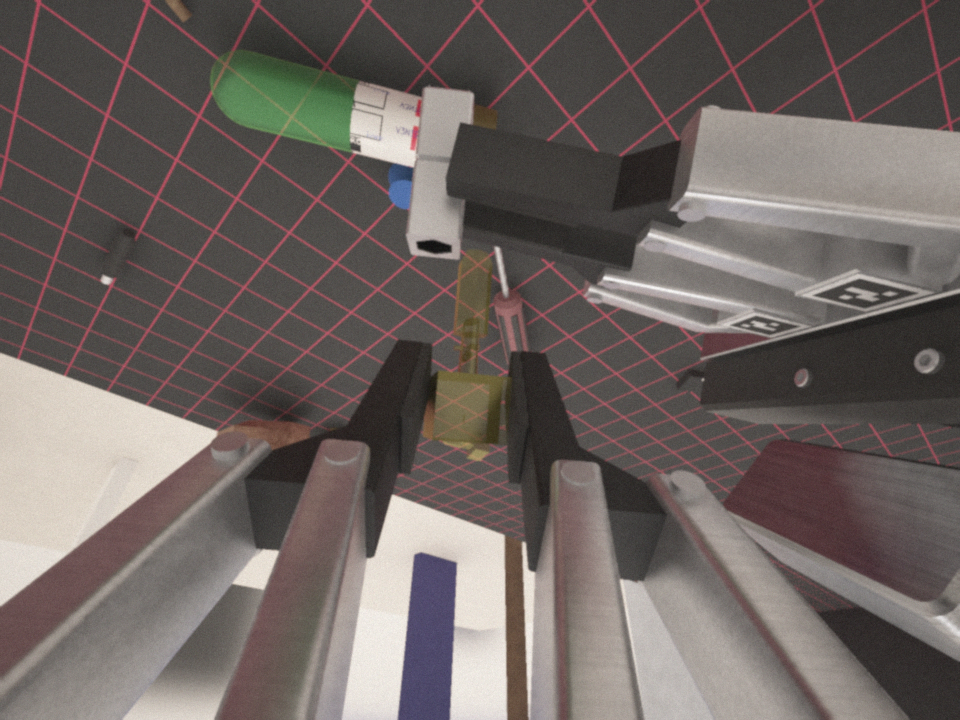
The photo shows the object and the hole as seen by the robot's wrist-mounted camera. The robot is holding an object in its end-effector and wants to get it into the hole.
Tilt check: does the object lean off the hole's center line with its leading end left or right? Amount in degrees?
Left, 0.9°

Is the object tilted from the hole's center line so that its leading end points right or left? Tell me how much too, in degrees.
Left, 0.9°

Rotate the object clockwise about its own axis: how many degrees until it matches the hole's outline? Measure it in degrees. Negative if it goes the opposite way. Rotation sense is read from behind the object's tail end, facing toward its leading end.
-9.3

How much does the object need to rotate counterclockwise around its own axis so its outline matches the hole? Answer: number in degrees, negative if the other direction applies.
9.3
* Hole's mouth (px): x=434, y=247
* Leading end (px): x=476, y=253
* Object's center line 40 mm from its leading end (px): x=463, y=427
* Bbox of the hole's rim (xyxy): [417, 240, 450, 253]
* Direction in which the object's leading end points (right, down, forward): [0.07, -0.99, 0.14]
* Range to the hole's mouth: 11.2 cm
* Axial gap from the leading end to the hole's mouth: 0.5 mm
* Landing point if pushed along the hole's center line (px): x=476, y=251
